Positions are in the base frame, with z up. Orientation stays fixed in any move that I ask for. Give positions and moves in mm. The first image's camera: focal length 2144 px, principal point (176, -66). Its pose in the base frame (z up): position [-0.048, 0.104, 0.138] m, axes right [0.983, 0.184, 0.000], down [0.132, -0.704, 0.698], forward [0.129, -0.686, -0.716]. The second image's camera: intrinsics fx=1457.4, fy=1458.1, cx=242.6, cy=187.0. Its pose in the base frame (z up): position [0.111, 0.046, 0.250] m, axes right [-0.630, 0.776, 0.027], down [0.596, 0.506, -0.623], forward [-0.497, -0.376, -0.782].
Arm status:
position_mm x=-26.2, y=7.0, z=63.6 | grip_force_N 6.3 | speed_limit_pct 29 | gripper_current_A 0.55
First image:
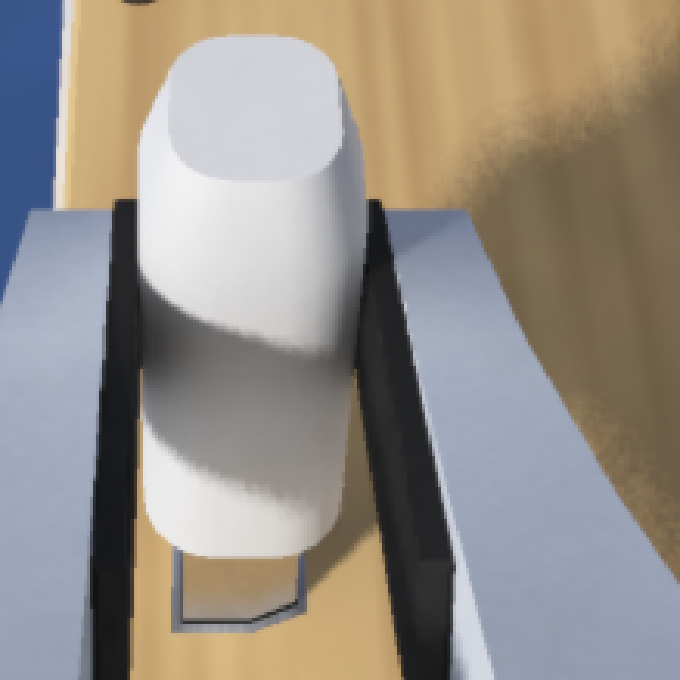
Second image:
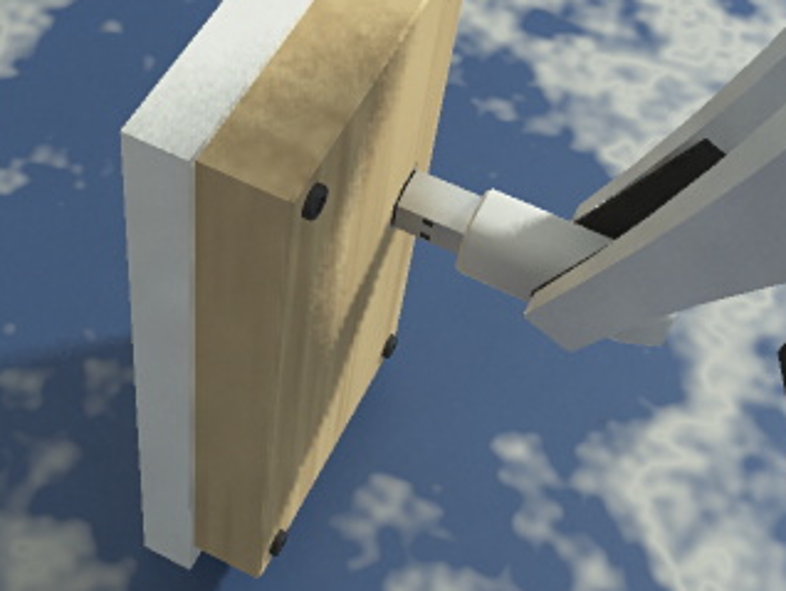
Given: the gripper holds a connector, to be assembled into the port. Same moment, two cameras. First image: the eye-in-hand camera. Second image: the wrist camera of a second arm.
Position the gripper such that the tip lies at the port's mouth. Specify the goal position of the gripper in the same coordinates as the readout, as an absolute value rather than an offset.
x=-26.1, y=6.9, z=63.6
